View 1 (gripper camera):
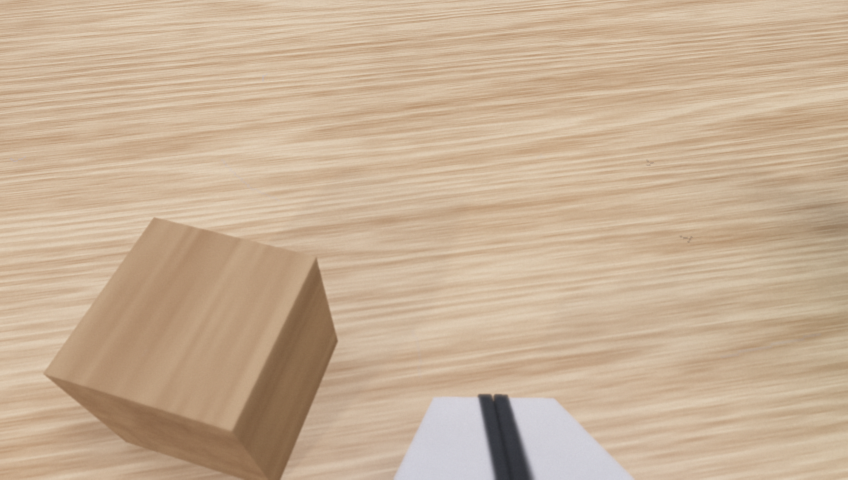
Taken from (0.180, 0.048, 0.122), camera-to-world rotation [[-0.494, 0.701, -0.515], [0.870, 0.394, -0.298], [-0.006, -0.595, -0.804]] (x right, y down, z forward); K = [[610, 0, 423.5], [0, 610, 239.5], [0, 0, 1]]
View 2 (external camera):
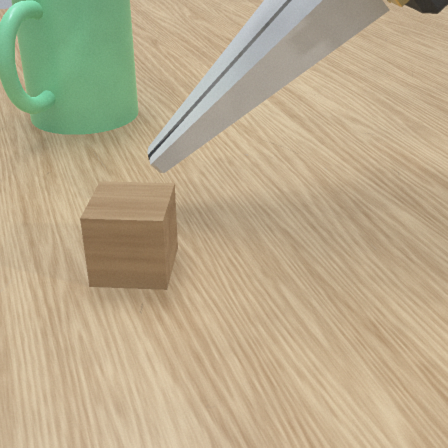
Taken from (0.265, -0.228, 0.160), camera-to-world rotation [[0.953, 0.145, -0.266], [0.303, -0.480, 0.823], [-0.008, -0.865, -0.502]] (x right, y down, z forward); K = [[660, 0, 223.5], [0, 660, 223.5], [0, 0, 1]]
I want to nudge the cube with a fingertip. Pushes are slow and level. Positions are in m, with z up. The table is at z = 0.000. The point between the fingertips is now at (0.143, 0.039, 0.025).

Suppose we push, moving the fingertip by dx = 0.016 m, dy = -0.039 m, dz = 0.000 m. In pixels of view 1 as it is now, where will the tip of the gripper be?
(237, 385)

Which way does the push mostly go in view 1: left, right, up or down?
left

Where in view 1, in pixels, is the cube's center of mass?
(215, 354)

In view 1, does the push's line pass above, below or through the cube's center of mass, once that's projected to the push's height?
Below it

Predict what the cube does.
It slides, and turns clockwise by about 25° (seen from above).
